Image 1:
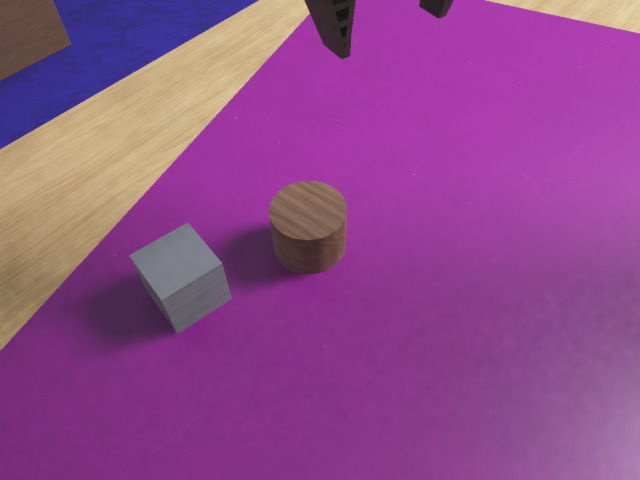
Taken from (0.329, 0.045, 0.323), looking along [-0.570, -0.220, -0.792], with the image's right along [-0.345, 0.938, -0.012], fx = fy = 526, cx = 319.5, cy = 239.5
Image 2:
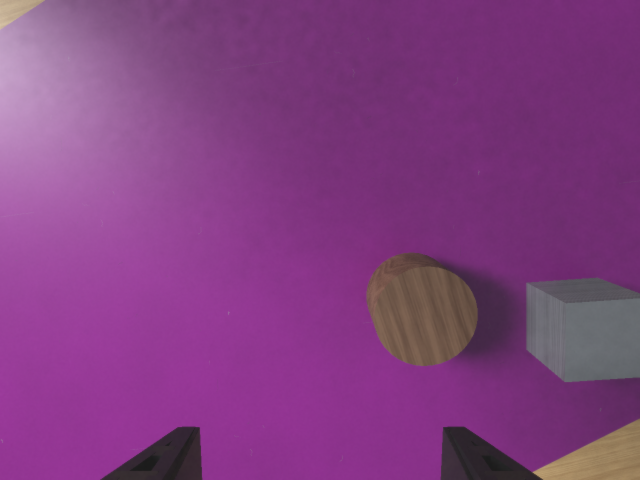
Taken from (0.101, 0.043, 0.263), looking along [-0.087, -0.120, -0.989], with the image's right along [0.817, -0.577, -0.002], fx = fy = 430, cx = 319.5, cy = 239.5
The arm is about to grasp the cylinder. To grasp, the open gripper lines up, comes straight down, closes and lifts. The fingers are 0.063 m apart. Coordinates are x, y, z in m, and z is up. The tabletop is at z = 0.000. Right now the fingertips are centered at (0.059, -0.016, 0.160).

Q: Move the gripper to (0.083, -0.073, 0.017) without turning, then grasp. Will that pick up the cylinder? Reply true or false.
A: false
